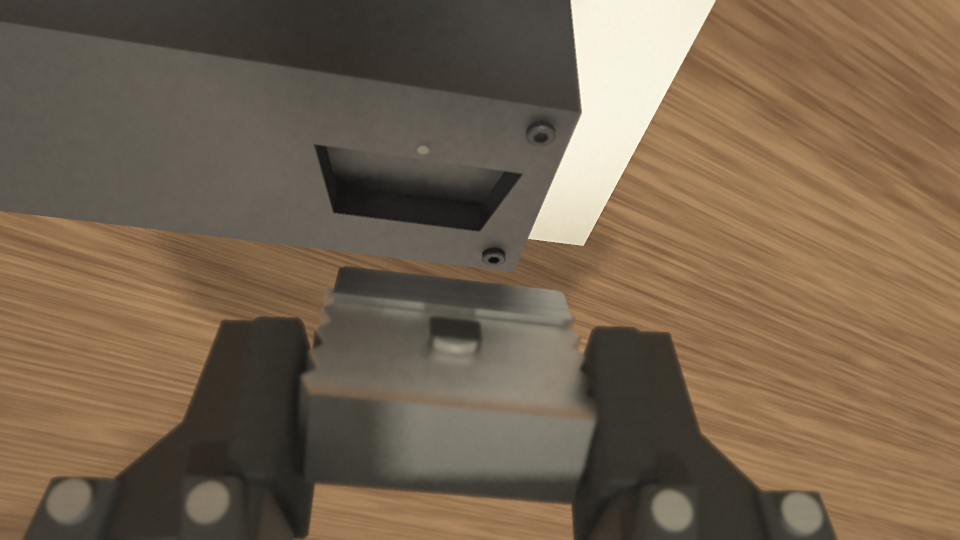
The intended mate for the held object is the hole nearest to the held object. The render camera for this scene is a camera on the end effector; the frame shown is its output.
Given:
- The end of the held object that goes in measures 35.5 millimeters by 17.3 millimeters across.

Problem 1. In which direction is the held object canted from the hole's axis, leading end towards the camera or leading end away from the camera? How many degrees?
Away, 29°

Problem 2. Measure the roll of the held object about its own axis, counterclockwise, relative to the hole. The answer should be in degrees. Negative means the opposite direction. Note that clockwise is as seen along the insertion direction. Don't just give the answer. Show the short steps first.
Across its leading end, its midline runs from (344, 311) to (544, 333)
Matched to the hole, that would run from (344, 308) to (543, 336)
So it's rolled about 2° counterclockwise
=> 2

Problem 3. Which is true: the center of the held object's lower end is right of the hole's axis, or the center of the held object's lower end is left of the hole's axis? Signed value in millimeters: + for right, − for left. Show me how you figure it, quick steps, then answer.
Leading end at (445, 322), hole at (414, 192)
Gap along the axis ≈ 28.1 mm
Pushed straight in, it lands at (450, 190)
Its miss has a component of 36.2 px right
Scale that way ≈ 5.44 px/mm
Offset = 36.2 / 5.44 = 6.7 mm
=> 6.7

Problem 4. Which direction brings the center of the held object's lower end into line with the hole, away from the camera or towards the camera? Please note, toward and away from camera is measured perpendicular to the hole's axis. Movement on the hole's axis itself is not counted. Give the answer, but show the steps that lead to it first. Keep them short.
Leading end at (445, 322), hole at (414, 192)
Gap along the axis ≈ 28.1 mm
Pushed straight in, it lands at (450, 190)
Its miss has a component of 4.1 px towards the camera
Scale that way ≈ 3.49 px/mm
Offset = 4.1 / 3.49 = 1.2 mm
=> Away

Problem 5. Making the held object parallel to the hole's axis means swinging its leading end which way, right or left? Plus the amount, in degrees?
Right, 1°

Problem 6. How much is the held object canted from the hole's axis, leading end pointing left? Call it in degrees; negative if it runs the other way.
1

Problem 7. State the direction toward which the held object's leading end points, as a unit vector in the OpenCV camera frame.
[-0.05, -0.45, 0.89]

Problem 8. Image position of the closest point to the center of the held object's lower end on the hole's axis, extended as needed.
(404, 324)

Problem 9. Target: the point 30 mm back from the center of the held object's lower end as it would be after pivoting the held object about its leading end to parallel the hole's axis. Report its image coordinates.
(439, 507)

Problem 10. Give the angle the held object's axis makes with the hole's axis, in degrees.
29°
